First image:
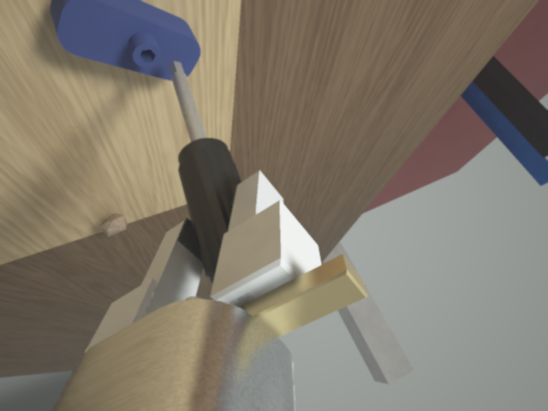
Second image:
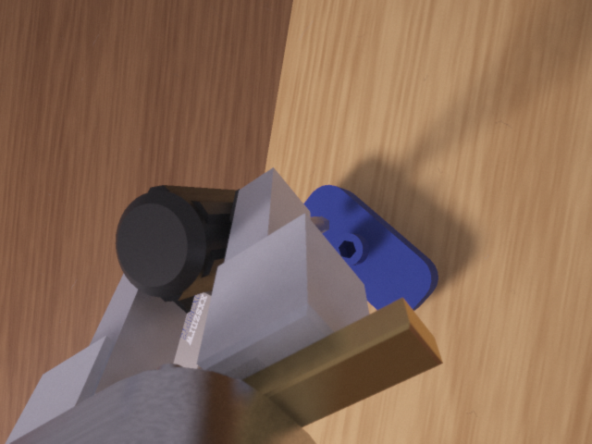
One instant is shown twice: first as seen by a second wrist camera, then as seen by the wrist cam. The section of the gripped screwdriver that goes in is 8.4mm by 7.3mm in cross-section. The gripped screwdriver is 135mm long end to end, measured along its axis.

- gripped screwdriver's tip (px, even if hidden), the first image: (175, 66)
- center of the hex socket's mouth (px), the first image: (147, 56)
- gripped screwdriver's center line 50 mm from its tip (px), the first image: (194, 127)
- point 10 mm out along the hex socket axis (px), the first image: (152, 68)
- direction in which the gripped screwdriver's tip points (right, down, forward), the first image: [-0.34, -0.83, 0.44]
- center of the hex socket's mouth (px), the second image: (347, 249)
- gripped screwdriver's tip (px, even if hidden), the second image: (322, 224)
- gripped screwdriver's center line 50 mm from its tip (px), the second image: (284, 229)
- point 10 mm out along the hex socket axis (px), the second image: (339, 249)
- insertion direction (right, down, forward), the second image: [0.43, 0.06, 0.90]
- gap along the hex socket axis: 0.6 mm
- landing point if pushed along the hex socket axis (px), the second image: (322, 224)
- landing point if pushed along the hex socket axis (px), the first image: (175, 65)
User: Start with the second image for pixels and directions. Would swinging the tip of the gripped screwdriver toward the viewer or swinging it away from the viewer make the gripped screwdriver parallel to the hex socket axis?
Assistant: toward
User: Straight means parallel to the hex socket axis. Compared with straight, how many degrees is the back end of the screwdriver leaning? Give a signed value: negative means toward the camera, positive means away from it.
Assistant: -6.0°
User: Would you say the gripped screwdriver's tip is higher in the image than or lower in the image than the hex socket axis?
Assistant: higher
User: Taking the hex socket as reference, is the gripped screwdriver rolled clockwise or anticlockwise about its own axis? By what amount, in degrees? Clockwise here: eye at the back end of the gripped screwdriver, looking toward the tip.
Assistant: clockwise, 20.2°
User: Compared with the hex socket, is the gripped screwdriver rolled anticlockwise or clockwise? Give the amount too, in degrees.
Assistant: clockwise, 20.2°
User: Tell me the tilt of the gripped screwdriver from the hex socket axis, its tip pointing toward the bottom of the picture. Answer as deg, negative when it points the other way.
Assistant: -4.6
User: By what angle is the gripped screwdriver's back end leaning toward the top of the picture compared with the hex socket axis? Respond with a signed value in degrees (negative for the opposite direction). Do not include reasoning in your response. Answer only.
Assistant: -4.6
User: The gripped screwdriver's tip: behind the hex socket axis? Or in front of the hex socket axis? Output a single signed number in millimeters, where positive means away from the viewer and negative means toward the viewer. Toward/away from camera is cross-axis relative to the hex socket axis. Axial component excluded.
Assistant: +13.5
